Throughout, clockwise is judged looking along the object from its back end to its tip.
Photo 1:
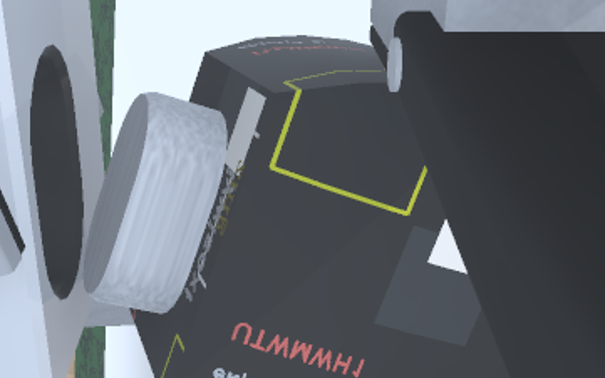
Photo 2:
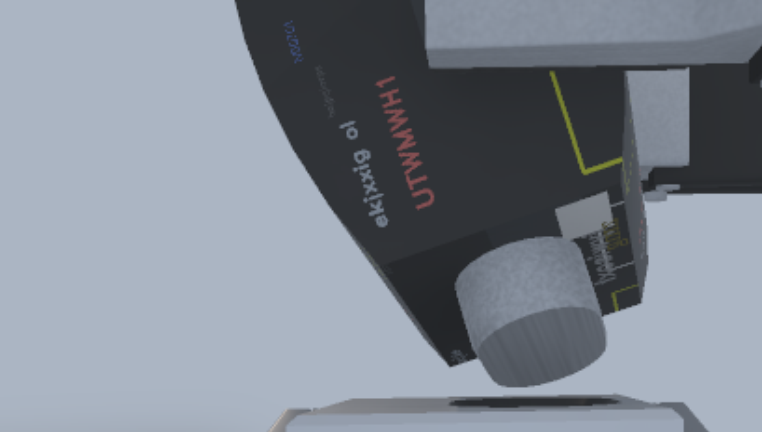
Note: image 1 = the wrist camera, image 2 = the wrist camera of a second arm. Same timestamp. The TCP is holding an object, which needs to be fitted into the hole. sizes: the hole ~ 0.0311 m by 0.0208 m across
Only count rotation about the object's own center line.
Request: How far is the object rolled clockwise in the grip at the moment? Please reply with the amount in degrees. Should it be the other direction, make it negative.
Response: 5
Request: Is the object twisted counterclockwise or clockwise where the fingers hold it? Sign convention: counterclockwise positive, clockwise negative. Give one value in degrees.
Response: -5
